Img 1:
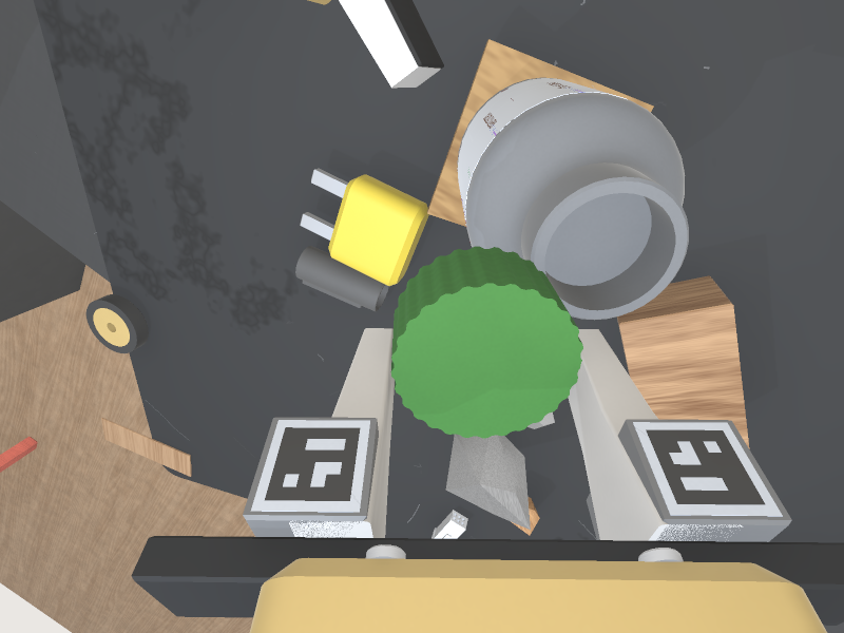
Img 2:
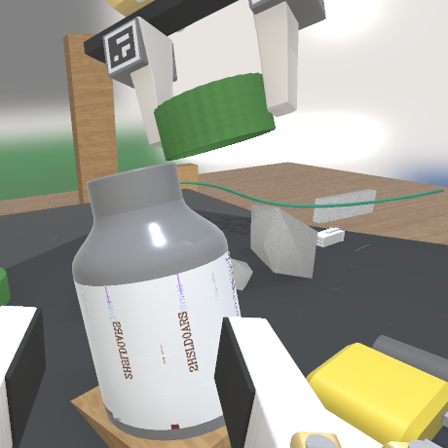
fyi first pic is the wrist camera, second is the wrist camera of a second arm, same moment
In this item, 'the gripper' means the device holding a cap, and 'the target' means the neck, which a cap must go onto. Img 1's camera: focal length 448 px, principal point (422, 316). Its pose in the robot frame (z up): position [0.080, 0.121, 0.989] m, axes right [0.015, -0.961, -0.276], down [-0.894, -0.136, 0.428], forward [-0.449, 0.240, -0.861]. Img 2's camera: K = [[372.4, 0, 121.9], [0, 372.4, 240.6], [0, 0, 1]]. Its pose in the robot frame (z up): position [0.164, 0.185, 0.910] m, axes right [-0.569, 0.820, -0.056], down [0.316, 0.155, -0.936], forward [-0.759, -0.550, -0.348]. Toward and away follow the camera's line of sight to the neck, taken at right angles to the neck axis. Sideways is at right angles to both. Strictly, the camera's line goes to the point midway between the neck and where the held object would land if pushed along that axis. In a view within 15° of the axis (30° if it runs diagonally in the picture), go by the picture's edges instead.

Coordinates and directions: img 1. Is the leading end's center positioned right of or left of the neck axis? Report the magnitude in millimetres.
Left, 33 mm

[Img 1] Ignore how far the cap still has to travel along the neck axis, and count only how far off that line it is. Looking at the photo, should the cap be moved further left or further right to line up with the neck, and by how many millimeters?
Further right, 33 mm

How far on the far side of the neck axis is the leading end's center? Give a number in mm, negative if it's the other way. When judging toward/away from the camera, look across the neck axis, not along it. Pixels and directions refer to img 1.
+2

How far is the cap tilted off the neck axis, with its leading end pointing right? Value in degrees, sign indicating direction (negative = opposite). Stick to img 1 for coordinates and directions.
-2.8

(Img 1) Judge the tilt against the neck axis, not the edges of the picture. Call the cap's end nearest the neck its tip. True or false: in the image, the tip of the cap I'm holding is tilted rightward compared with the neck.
False
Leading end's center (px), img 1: (475, 323)
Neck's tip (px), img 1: (609, 256)
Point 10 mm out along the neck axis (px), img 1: (625, 275)
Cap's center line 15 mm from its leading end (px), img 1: (484, 360)
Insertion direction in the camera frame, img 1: [0.02, -0.52, 0.85]
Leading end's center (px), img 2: (218, 145)
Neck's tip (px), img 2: (130, 172)
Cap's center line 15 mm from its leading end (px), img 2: (209, 104)
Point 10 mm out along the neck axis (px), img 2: (124, 145)
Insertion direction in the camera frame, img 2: [0.21, 0.97, 0.13]
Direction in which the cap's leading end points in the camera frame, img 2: [0.26, 0.96, 0.11]
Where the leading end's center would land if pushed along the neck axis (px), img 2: (219, 152)
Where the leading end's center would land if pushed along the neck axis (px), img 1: (475, 318)
